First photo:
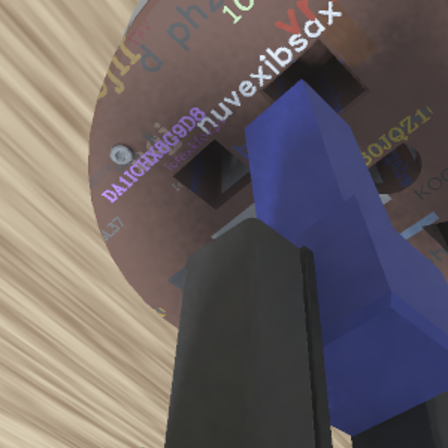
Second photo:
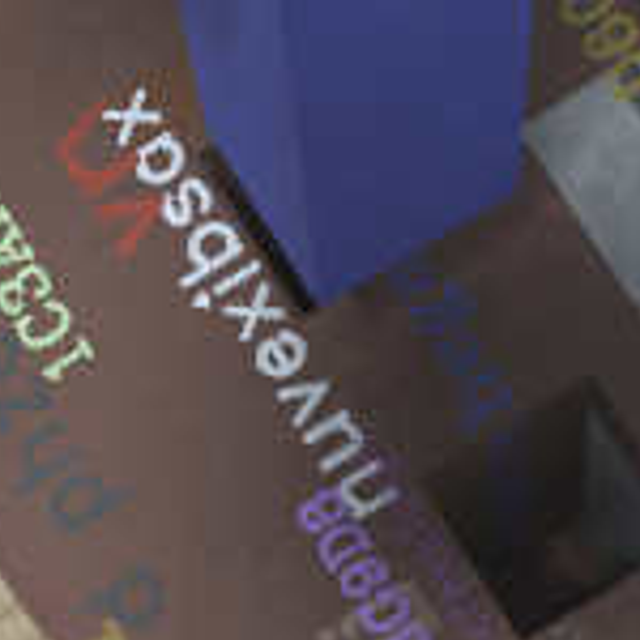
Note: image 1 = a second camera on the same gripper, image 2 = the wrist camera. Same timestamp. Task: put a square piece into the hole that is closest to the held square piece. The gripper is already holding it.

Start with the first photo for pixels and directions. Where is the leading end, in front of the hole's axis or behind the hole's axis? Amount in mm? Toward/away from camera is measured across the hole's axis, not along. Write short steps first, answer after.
The first photo: leading end at (297, 127), hole at (314, 91)
The second photo: leading end at (360, 158), hole at (339, 170)
Let g be the gap along the axis, d the offset away from the first photo's camera, and s the offset to the right in the first photo
s ≈ -5.4 mm
In the first photo it looks 5.5 mm out along the axis: 0.45 g + 0.89 d + 0.05 s = 5.5
In the second photo it looks 0.3 mm out along the axis: 0.57 g - 0.09 d + 0.82 s = 0.3
Solving: g = 8.6 mm, d = 2.1 mm
Answer: 2.1 mm behind
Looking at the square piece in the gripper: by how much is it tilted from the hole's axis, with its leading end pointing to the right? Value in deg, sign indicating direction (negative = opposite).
-1
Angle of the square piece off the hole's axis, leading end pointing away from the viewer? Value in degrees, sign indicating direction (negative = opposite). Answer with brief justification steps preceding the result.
If it were straight, the square piece would be seen about 30° from end-on
It's seen about 33° from end-on
Its tail end leans 33 - 30 = 3° away from the viewer, so its leading end points toward the viewer
Answer: -3
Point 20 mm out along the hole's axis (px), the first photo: (330, 139)
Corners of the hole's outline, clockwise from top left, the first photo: (262, 91), (320, 40), (366, 91), (310, 137)
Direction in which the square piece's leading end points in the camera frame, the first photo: [-0.06, -0.63, 0.77]
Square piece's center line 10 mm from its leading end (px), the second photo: (351, 45)
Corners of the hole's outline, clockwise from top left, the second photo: (196, 146), (377, 28), (487, 194), (301, 313)
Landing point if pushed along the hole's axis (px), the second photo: (374, 236)
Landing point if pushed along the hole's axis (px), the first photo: (292, 107)
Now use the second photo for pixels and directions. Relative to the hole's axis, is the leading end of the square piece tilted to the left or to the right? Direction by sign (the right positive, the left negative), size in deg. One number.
-4
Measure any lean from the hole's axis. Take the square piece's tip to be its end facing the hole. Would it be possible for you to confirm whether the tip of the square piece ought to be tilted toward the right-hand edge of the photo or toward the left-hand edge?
It ought to be tilted toward the right-hand edge.
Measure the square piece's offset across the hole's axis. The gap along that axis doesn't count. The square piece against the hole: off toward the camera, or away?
toward the camera
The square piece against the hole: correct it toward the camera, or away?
away
